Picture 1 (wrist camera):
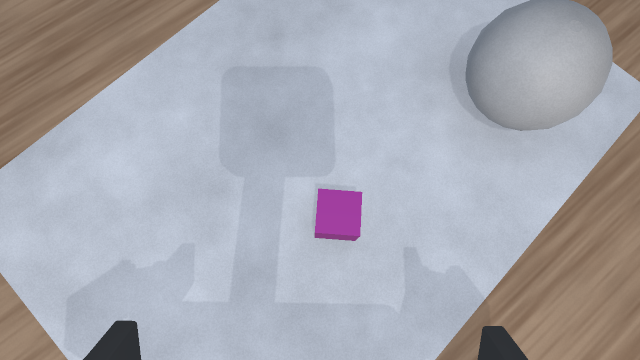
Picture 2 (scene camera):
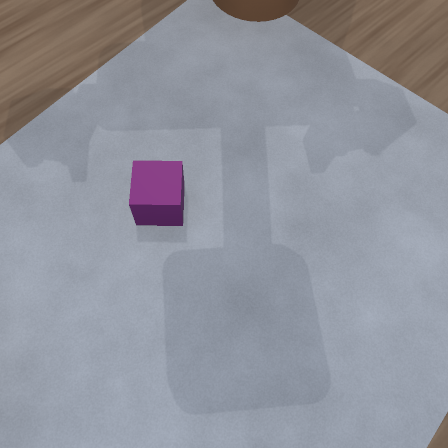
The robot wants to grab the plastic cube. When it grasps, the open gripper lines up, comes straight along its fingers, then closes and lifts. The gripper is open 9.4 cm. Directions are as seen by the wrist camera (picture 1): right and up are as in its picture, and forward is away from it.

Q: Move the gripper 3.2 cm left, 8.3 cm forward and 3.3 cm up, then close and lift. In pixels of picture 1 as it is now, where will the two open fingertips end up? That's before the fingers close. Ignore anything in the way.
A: (156, 207) and (344, 210)

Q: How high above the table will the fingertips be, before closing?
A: 1.1 cm

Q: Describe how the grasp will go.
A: A finger hits the plastic cube on the way in.

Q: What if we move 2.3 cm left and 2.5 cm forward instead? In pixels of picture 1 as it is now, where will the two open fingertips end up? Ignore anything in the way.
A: (108, 314) and (380, 318)

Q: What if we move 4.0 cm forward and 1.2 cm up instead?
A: (190, 269) and (434, 273)
